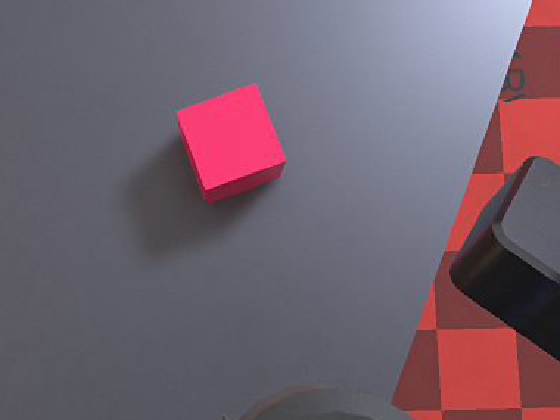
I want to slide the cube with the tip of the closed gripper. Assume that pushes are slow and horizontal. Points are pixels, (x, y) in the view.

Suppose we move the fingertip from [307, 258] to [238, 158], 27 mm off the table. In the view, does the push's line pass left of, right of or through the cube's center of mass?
Through it

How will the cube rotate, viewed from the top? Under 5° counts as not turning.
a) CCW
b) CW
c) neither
c
